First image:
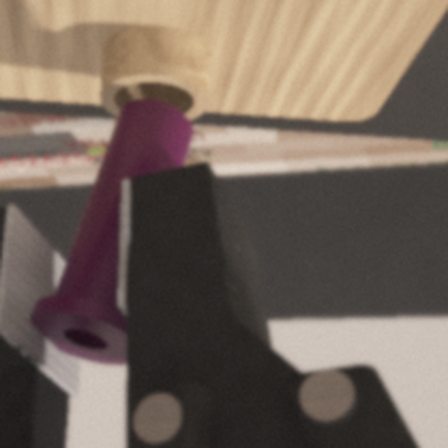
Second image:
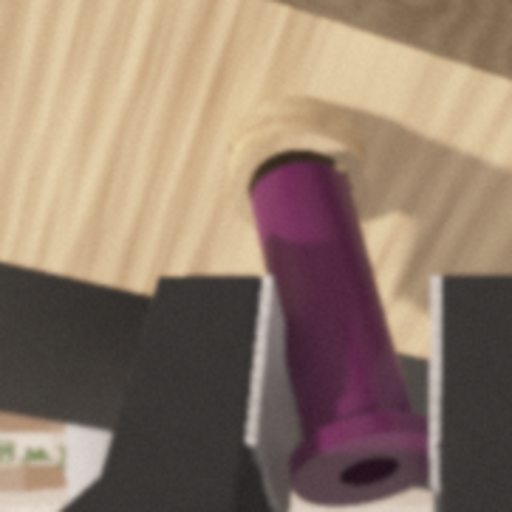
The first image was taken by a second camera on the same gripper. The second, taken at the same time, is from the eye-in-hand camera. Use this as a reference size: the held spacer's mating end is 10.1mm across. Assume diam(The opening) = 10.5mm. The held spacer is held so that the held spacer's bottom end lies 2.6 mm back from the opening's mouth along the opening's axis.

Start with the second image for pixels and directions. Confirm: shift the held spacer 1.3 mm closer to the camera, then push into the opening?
Not yet. That move goes the wrong way. Swing the held spacer's back end 9.1° left and 14.1° closer to the camera, pivoting on its leading end. Shift the held spacer 1.3 mm farther from the camera. Then push it straight in.
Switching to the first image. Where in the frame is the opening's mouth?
(154, 101)
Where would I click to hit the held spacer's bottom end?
(156, 124)
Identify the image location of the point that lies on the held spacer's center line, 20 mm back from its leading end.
(112, 256)
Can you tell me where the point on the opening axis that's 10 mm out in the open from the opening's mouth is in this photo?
(150, 173)
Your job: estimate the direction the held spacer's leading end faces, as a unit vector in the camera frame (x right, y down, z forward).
[0.25, -0.86, 0.45]
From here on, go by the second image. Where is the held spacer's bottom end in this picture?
(300, 196)
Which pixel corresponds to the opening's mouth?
(300, 191)
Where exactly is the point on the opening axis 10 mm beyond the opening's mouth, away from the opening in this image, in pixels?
(302, 253)
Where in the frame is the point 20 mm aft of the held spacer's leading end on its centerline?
(342, 364)
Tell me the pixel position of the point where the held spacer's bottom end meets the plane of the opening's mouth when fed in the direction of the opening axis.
(299, 181)
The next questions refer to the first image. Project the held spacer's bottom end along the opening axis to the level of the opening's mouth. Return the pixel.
(156, 105)
